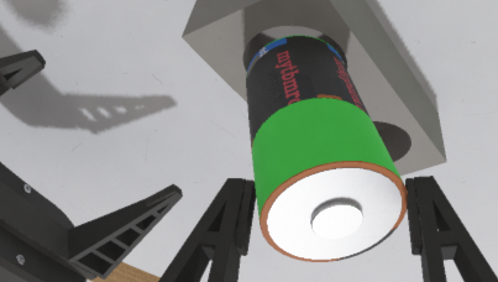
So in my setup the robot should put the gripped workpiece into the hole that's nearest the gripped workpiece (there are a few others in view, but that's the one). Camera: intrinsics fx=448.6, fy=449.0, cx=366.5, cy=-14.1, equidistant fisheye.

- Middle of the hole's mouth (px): (294,65)
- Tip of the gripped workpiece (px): (296,80)
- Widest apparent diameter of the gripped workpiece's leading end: 100 px
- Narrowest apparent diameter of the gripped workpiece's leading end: 86 px
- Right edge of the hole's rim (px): (346,71)
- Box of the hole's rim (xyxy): [242, 25, 347, 98]
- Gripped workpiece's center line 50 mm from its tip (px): (326,185)
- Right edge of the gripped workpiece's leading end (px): (344,81)
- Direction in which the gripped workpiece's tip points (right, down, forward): [-0.27, -0.31, 0.91]
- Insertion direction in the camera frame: [-0.03, -0.59, 0.81]
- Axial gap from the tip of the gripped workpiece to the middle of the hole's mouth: 7.0 mm
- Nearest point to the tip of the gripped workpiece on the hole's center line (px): (293,80)
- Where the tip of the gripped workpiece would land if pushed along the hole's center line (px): (297,65)

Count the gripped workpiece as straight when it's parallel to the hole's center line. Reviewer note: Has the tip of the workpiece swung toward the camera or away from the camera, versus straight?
The tip has swung 19° away from the camera.

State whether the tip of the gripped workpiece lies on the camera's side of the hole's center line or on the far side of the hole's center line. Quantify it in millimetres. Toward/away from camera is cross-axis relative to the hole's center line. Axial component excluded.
Camera's side, 0.3 mm

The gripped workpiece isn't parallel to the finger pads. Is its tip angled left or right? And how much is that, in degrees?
Left, 14°

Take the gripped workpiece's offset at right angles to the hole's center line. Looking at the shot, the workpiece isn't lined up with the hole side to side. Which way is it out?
Right

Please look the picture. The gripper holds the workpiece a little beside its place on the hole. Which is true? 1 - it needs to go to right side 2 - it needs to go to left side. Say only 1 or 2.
2

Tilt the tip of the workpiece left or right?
Right
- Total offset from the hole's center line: 1.0 mm
